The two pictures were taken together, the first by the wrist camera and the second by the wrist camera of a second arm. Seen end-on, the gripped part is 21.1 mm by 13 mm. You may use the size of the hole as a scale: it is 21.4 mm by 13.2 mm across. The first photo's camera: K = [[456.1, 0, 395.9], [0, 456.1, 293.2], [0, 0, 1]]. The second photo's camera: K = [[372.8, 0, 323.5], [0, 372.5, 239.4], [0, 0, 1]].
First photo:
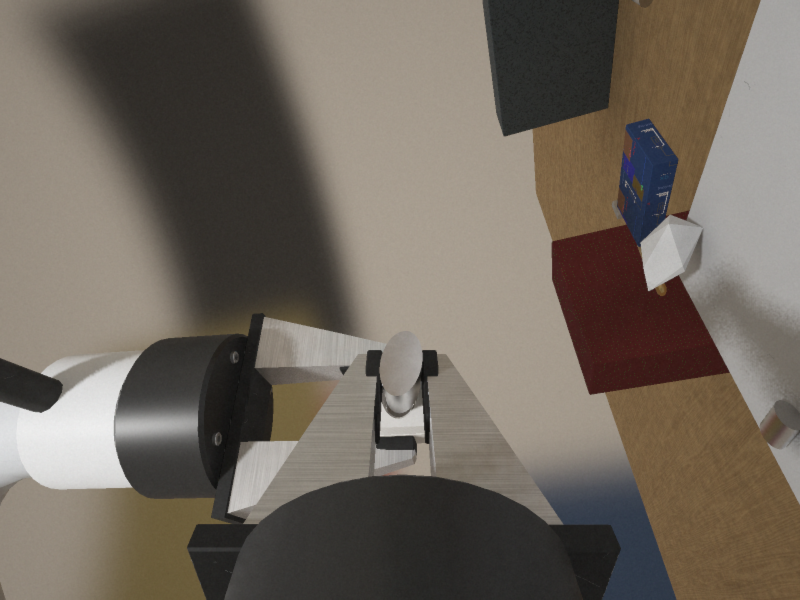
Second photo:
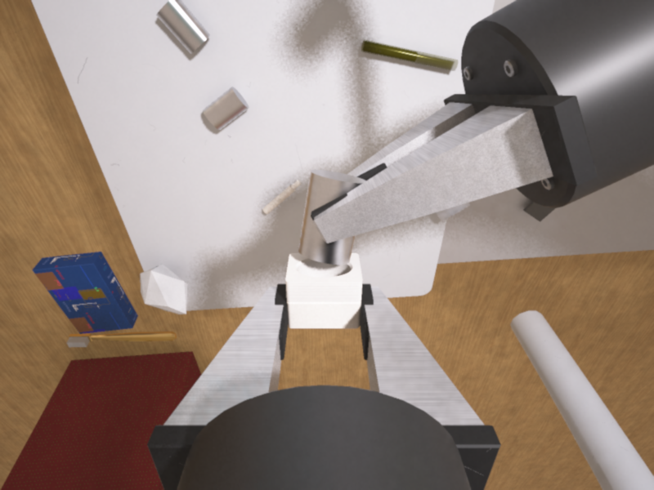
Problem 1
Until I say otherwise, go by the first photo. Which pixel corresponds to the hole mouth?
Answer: (399, 389)
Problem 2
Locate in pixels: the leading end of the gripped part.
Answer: (403, 385)
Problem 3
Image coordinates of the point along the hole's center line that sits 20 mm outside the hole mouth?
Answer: (391, 368)
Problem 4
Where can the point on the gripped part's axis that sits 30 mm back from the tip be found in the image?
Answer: (401, 364)
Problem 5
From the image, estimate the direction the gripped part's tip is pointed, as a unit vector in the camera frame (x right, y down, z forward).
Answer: [0.03, 0.40, 0.91]
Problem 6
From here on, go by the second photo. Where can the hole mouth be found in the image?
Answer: (324, 266)
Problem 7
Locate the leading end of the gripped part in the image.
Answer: (323, 255)
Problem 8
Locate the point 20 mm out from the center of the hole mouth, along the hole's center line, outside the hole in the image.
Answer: (324, 221)
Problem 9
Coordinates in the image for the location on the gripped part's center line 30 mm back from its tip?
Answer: (337, 183)
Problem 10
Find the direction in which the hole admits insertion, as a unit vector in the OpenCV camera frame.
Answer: [0.00, 0.87, 0.49]
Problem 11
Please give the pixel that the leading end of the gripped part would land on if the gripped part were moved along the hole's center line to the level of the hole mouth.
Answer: (323, 263)
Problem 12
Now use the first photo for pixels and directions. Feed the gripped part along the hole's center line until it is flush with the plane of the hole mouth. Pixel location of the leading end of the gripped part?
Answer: (404, 389)
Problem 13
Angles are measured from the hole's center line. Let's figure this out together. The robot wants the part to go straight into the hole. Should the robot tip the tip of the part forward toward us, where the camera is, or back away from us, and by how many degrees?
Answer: Forward toward us, 11 degrees.
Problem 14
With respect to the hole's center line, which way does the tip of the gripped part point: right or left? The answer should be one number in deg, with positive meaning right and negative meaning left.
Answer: -3
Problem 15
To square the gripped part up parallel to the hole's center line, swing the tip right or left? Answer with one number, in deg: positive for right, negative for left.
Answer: 3
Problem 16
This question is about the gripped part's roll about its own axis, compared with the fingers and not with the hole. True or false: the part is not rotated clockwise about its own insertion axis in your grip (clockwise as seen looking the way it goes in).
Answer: False
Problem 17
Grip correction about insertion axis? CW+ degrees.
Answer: -12°
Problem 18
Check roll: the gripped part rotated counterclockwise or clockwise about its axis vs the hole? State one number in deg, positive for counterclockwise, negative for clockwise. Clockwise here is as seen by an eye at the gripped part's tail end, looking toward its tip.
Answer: -13
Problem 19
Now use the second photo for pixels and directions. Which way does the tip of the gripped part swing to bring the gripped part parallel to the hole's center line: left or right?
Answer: right
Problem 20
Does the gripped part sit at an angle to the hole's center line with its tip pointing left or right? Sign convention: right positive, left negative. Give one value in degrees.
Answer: -9
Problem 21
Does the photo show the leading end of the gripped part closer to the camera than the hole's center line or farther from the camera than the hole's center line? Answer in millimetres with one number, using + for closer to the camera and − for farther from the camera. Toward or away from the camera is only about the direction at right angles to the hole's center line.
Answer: -2
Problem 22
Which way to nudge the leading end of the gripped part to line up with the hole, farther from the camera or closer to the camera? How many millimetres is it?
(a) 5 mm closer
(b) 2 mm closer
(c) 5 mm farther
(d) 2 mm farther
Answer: b
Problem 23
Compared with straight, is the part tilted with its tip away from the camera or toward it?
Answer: It's tilted with its tip toward the camera.
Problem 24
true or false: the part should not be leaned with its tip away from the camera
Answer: false
